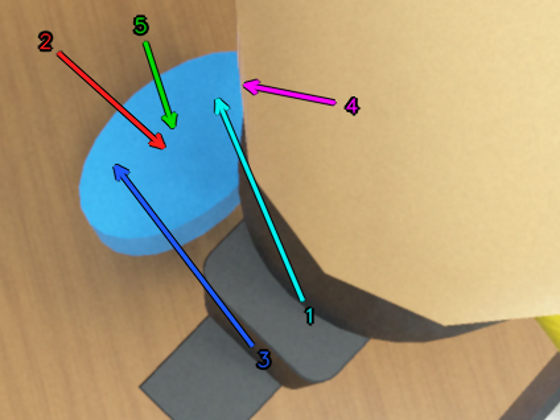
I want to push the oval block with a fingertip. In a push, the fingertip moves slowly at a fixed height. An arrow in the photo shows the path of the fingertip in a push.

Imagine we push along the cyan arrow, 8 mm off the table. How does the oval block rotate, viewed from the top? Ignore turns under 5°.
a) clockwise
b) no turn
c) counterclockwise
c
